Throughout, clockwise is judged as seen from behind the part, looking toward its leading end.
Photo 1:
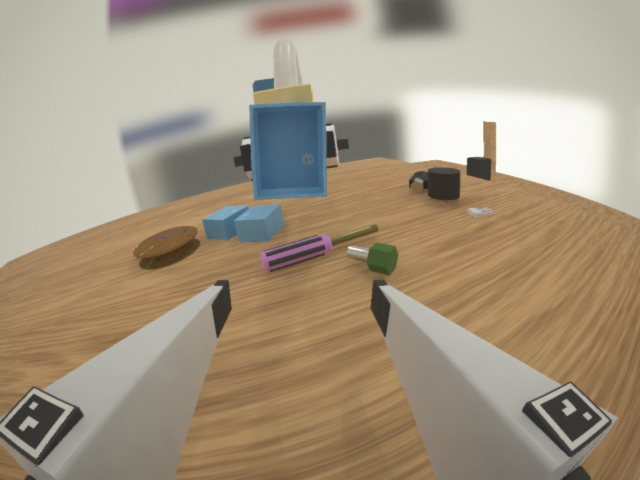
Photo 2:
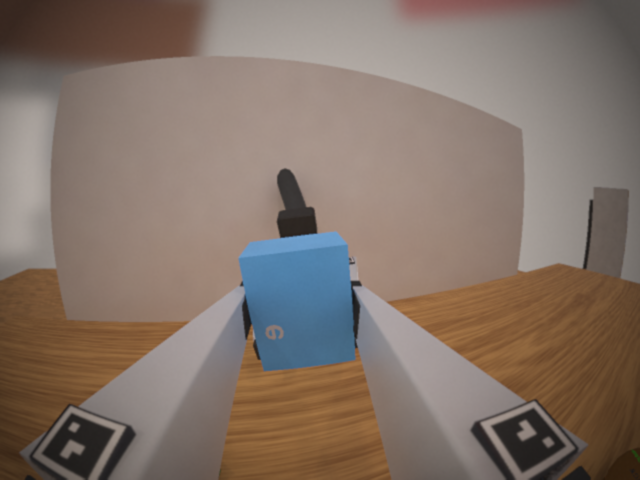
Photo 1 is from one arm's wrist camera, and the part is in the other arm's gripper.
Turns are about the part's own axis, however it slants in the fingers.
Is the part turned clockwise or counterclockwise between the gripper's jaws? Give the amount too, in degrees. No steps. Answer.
Counterclockwise, 7°
